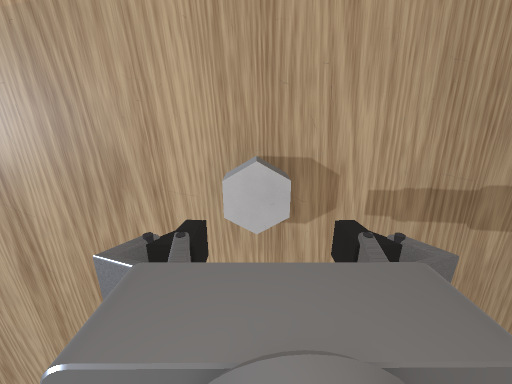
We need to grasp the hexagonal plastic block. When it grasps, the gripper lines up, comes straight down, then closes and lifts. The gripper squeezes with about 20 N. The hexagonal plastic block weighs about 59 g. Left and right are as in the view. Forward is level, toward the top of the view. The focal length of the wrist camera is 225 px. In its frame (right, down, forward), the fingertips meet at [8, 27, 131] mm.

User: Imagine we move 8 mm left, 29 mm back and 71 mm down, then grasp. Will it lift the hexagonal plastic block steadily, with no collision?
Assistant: No

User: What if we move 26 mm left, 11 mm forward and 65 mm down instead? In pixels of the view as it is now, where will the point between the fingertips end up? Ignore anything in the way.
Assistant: [234, 188]

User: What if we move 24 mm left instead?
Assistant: [229, 238]

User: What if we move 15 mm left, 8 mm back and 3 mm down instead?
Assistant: [245, 247]

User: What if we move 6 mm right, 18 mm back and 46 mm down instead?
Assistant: [273, 228]

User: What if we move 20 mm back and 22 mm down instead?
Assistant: [267, 247]

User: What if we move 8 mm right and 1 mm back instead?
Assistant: [283, 239]

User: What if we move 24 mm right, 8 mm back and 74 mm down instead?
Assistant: [290, 205]

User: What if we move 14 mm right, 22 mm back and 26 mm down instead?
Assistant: [286, 246]
